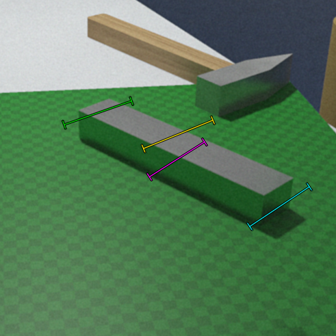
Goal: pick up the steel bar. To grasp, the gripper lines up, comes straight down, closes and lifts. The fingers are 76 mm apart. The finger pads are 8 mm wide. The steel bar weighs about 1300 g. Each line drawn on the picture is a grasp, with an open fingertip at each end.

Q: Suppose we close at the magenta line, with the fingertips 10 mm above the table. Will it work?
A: Yes
